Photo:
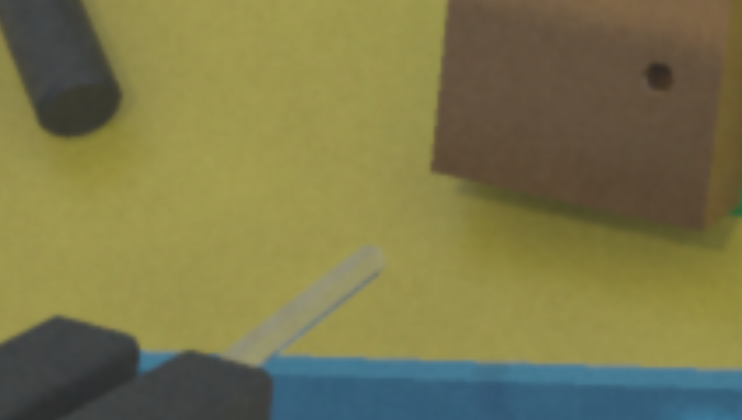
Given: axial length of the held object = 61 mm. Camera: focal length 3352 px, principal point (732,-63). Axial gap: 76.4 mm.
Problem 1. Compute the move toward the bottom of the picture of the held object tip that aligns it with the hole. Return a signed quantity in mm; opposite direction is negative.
0

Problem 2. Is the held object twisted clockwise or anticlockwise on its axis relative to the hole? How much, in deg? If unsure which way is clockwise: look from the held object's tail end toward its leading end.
Can't tell exactly from this view: probably between 24 degrees clockwise and 8 degrees anticlockwise. I'd look again from closer, or from another side.

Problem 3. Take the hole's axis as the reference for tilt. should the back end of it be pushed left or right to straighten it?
left

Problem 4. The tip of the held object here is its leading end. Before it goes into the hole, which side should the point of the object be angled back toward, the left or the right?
It should be angled back toward the right.

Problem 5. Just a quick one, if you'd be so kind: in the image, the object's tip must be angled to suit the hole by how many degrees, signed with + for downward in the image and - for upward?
+2°

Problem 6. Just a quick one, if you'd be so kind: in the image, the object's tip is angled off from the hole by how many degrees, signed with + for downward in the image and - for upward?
-2°
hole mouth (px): (658,78)
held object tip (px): (372,259)
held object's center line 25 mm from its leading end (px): (259,346)
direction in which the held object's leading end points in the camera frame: [0.29, -0.21, 0.93]
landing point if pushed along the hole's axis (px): (656,82)
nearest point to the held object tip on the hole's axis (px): (374,254)
